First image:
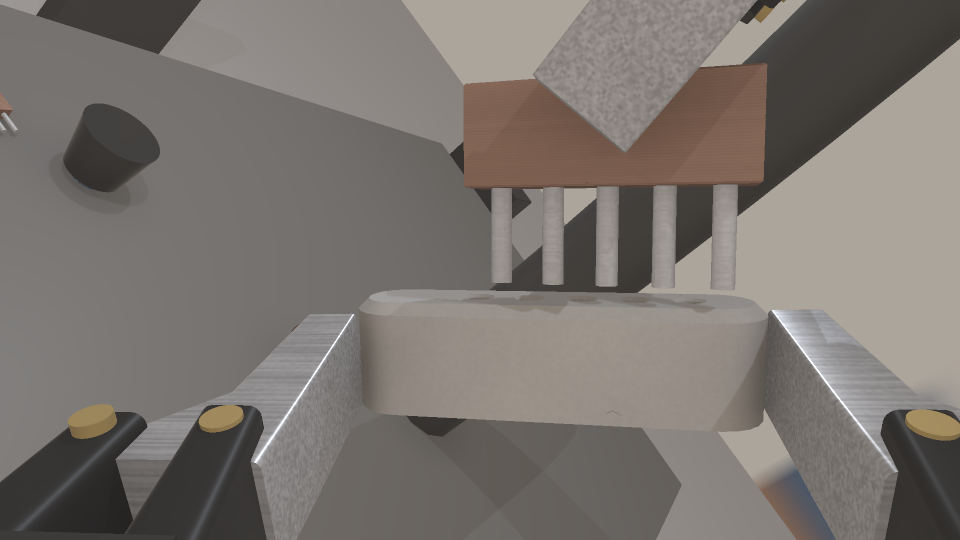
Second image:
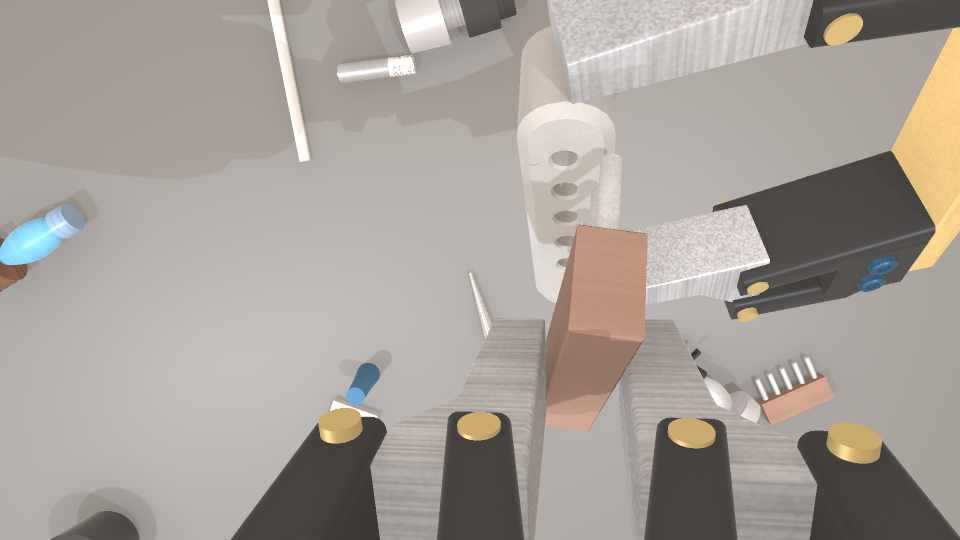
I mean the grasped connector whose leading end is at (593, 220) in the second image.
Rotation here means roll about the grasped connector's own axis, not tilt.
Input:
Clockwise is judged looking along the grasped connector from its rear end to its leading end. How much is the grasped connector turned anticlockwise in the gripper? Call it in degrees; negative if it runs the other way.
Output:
-9
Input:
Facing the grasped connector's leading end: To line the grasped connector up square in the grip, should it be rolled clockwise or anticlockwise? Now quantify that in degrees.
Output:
9° clockwise
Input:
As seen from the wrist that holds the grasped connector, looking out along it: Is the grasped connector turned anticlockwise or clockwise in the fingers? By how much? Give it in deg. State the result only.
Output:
9° clockwise
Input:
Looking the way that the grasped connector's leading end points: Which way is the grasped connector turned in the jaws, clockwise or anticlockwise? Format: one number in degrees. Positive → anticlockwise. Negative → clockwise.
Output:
-9
